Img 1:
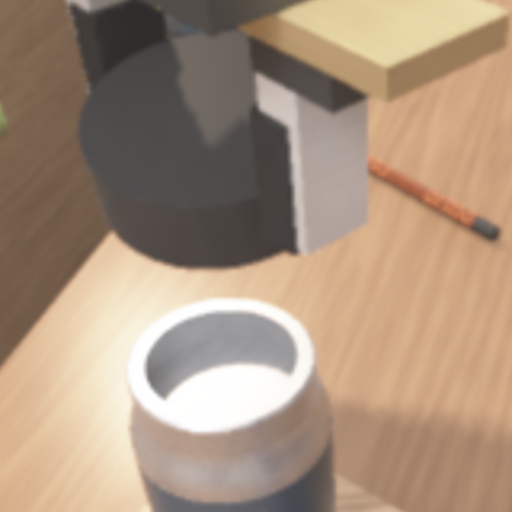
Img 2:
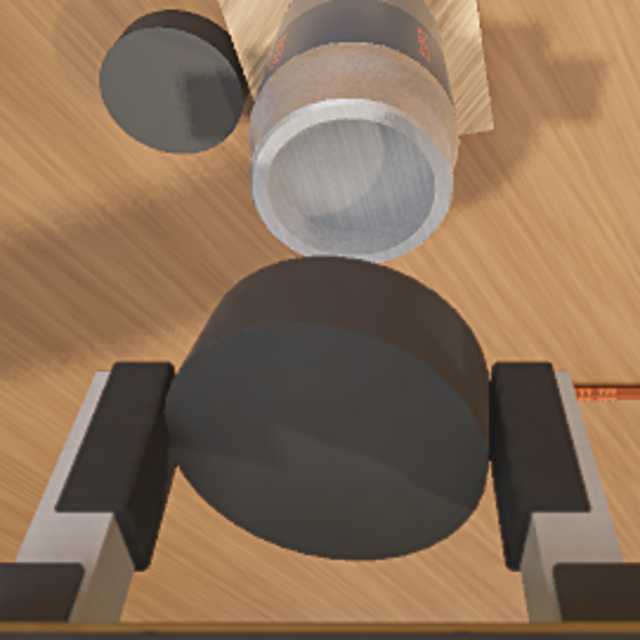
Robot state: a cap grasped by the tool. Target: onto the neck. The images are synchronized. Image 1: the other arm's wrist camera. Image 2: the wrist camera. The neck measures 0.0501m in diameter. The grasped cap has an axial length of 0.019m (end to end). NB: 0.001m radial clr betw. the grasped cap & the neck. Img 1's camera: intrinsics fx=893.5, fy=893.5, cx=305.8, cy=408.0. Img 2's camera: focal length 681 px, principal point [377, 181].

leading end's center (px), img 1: [220, 180]
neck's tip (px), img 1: [220, 358]
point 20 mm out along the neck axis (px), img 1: [210, 298]
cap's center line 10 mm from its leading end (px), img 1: [214, 145]
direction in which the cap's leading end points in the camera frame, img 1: [0.06, 0.54, 0.84]
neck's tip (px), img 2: [351, 191]
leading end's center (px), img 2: [343, 375]
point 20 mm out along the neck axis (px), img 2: [348, 244]
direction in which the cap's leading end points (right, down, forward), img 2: [0.15, -0.45, 0.88]
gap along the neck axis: 50 mm
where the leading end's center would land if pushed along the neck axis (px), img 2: [351, 215]
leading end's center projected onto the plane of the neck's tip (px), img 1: [243, 345]

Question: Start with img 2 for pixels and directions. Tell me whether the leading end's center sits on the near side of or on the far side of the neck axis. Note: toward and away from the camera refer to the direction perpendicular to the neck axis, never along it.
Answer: far side

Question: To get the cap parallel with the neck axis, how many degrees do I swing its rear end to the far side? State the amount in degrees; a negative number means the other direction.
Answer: +6.8

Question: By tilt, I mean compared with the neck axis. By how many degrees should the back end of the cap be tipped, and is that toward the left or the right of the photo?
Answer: 9.2°, toward the right.

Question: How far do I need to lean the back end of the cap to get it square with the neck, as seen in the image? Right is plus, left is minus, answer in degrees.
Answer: 9.2°
